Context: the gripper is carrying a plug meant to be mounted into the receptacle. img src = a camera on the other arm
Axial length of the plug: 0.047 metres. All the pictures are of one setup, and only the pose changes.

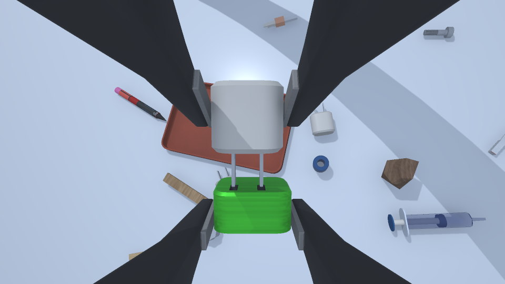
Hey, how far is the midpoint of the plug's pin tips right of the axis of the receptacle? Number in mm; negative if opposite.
0.0
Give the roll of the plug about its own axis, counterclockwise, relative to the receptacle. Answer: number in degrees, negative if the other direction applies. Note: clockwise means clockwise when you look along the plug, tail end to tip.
0
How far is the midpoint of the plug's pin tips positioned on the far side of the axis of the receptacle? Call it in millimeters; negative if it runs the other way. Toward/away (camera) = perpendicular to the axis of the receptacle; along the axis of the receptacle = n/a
0.0
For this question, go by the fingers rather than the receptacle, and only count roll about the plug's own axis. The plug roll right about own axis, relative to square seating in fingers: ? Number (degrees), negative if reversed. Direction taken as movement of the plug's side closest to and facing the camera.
0
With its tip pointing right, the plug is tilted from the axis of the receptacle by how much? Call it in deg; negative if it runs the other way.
0
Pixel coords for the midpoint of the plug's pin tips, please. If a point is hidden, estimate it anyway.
[247, 185]
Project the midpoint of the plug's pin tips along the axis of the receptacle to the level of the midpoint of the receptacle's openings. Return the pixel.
[247, 187]

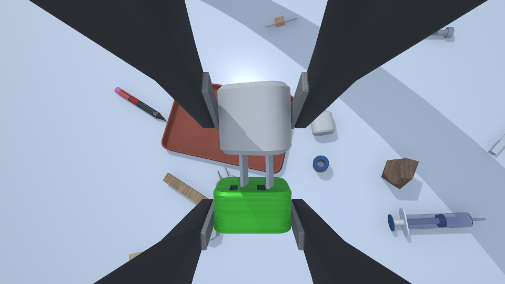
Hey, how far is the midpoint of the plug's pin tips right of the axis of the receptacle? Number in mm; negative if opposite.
4.5
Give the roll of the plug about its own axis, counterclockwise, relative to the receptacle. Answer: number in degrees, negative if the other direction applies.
-22
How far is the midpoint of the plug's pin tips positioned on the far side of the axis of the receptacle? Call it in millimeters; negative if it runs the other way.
0.2
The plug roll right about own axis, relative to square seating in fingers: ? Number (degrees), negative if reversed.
-22
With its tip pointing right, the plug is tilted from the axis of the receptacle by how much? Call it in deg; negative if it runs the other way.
2
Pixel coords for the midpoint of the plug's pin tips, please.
[257, 186]
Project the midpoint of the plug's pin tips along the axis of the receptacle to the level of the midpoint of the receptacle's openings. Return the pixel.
[257, 187]

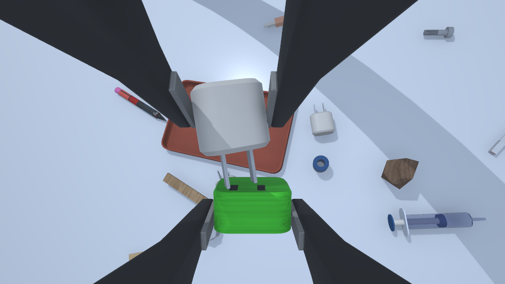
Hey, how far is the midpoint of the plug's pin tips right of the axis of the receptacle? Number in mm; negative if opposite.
-2.9
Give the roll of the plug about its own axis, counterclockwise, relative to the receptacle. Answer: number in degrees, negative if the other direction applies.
15
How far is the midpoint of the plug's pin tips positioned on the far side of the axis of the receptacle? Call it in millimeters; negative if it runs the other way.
0.0
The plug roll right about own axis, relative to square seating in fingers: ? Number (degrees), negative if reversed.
15
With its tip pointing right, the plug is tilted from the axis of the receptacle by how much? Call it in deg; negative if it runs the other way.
8
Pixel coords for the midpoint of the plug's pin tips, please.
[241, 185]
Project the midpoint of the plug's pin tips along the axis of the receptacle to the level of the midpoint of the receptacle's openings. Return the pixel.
[241, 187]

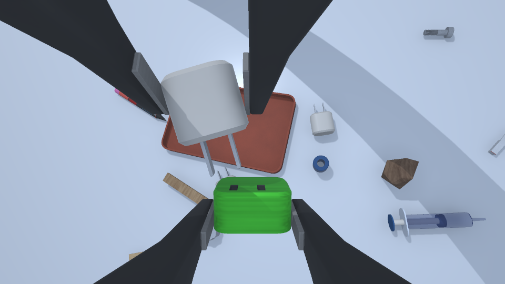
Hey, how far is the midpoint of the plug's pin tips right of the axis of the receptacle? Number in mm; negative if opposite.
-9.7
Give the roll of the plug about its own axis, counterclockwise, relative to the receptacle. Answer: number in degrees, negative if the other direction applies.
0
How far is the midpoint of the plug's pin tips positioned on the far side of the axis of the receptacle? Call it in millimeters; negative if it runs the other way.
-0.4
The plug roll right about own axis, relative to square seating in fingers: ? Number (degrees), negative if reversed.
0
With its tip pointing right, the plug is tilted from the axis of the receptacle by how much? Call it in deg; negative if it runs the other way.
16
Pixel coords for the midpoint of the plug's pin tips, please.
[226, 171]
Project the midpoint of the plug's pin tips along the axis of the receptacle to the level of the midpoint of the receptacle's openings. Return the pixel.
[226, 188]
